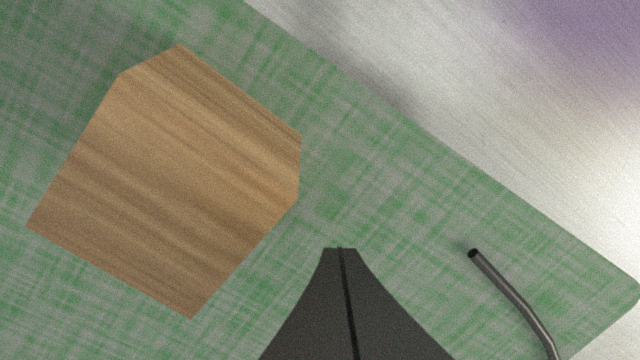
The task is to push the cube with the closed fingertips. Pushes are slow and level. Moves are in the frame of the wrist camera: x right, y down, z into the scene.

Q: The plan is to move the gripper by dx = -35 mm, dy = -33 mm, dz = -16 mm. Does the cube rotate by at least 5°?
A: Yes

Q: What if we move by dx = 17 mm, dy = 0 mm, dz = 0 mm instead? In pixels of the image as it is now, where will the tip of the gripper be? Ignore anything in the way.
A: (390, 258)

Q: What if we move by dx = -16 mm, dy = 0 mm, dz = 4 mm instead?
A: (289, 256)

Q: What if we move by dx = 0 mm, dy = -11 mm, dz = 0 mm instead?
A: (338, 225)
